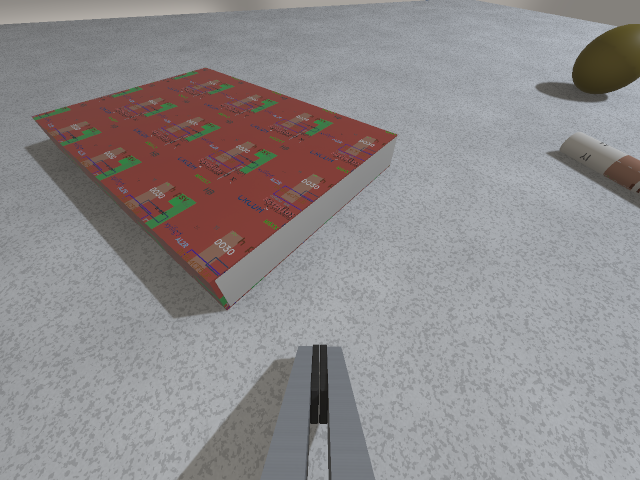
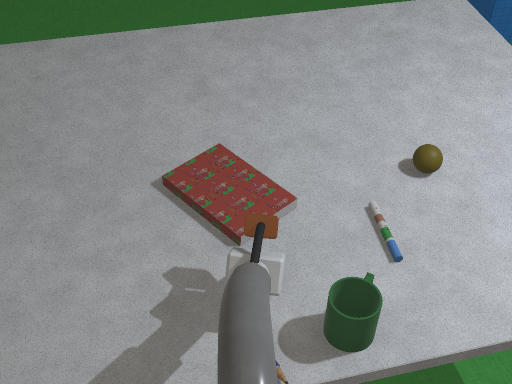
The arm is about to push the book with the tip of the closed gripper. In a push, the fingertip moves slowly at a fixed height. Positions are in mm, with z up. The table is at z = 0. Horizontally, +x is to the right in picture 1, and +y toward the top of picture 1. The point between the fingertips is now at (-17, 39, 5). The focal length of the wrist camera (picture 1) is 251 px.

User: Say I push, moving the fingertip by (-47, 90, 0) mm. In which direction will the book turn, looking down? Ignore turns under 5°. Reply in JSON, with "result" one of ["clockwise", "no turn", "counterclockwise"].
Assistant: {"result": "no turn"}

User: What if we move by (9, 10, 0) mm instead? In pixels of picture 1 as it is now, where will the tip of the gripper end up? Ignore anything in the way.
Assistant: (342, 330)

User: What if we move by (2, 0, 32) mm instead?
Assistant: (327, 325)
